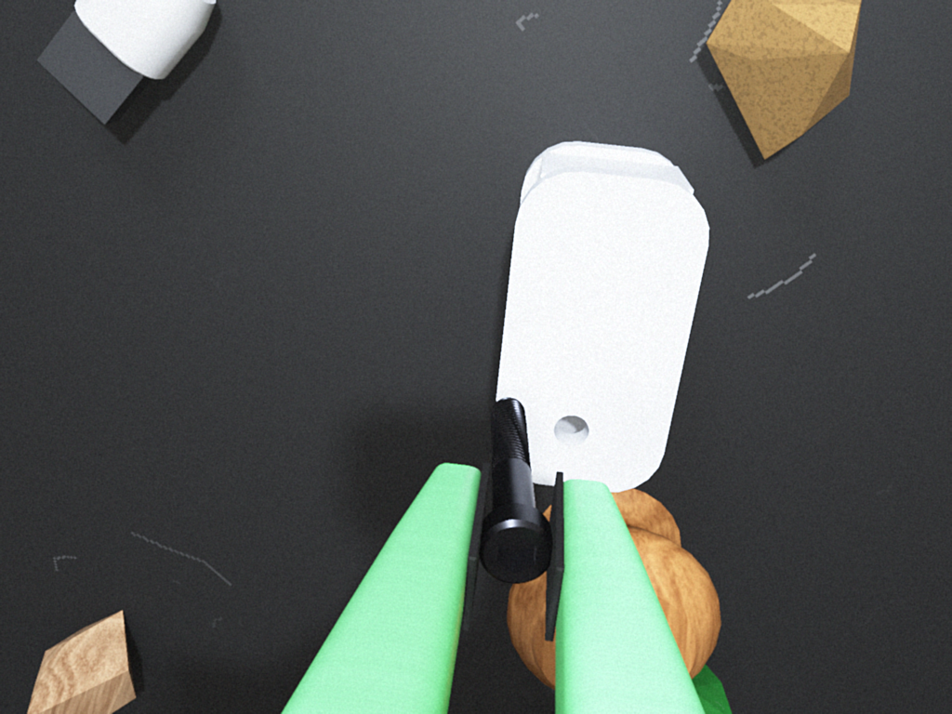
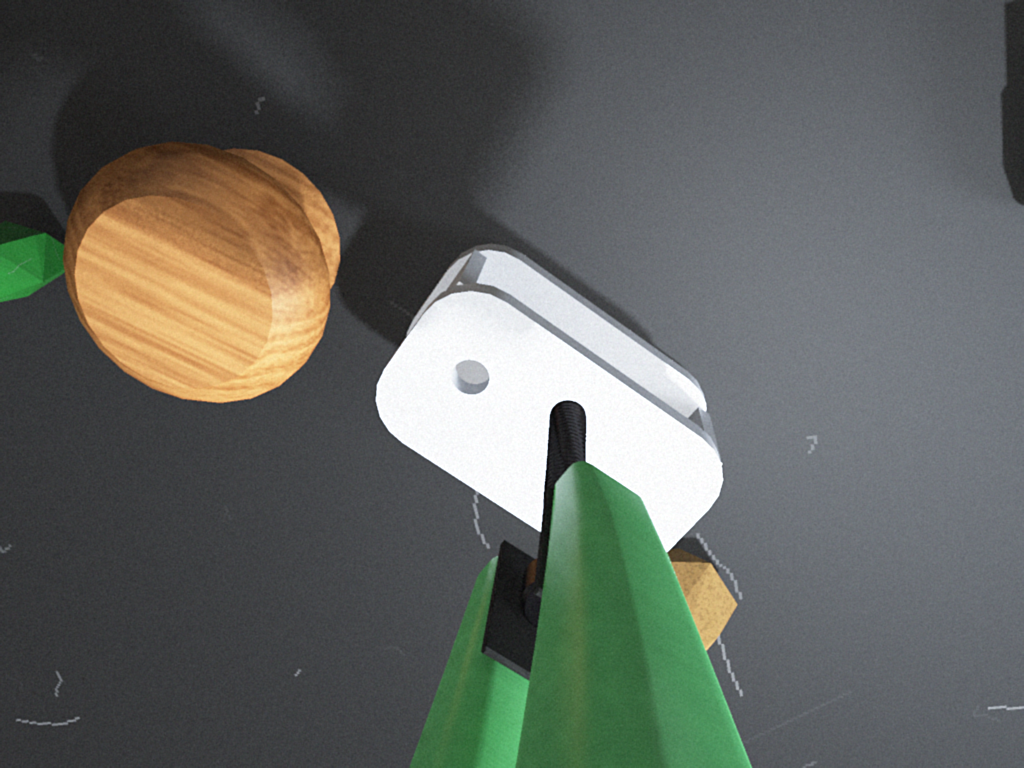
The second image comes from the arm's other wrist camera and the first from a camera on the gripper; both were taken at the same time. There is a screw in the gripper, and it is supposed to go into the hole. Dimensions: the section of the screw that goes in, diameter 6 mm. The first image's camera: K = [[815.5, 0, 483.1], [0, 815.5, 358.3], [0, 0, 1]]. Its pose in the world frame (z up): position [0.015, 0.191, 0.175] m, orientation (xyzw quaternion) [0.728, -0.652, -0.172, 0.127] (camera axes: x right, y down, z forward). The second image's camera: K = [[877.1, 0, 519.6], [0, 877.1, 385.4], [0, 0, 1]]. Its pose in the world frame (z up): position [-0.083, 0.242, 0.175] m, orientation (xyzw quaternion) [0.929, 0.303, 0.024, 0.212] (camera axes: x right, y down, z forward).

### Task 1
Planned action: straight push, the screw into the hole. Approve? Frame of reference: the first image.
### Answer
Not yet. Tilt the screw's back end 5° to the left and 4° away from the viewer, pivoting on its tip. Shift the screw 11.7 mm to the right and 14.2 mm away from the viewer. Then guide it straight in.
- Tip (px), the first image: [508, 412]
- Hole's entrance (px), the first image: [571, 430]
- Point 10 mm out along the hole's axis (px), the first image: [572, 456]
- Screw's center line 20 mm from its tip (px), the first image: [511, 467]
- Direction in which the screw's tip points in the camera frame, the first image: [0.00, -0.35, 0.94]
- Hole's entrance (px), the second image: [470, 377]
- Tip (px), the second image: [568, 414]
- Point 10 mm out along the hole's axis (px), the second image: [462, 400]
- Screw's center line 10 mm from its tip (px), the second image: [566, 450]
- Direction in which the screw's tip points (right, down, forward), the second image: [0.07, -0.50, 0.86]
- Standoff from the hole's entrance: 20.0 mm
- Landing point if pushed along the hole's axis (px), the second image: [571, 365]
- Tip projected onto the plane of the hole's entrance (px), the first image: [514, 363]
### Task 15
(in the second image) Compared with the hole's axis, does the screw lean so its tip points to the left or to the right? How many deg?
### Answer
Left, 2°
